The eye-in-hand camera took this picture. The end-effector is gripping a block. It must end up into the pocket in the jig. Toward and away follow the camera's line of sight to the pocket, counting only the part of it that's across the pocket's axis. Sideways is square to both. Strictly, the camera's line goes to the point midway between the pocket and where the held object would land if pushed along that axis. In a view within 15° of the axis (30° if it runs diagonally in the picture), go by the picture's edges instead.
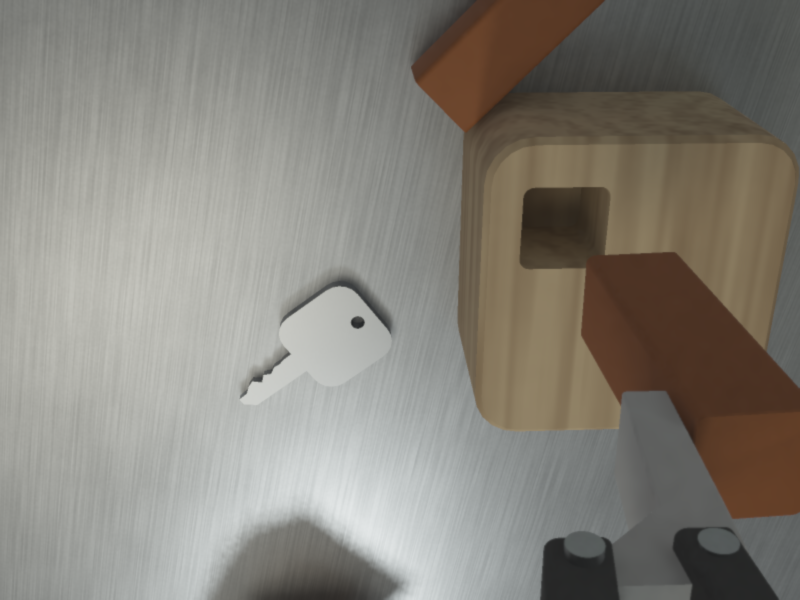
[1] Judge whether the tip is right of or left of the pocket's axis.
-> right
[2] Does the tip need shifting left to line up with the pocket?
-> yes
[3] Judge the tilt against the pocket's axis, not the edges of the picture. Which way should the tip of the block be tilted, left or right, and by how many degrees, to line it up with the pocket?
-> Right, 2 degrees
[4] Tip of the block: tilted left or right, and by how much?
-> Left by 2°
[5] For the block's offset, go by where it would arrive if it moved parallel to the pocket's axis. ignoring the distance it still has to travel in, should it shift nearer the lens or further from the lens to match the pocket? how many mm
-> nearer the lens, 3 mm
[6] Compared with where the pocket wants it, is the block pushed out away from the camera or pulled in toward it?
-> Pushed out
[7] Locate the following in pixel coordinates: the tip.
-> (629, 296)
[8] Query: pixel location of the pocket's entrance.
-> (564, 228)
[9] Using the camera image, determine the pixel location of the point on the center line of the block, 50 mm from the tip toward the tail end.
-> (730, 437)
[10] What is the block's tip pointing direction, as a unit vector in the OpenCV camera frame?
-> [-0.09, -0.42, 0.90]
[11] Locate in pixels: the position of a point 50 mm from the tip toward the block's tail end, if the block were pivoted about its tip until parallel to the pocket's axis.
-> (718, 438)
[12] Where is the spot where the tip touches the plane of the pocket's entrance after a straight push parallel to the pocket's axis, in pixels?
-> (586, 229)
